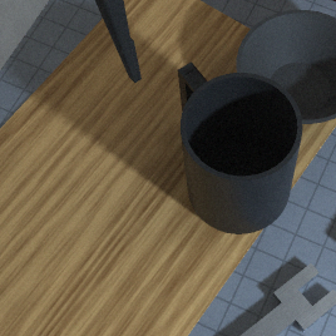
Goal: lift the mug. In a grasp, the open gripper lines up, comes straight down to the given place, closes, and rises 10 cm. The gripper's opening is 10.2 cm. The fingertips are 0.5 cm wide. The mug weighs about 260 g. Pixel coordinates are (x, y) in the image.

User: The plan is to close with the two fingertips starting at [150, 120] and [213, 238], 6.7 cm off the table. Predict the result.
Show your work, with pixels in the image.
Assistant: Way in: clear.
Between the pads: nothing. They close 0.4 cm to the side of it.
Answer: The fingers miss it, and close on air.
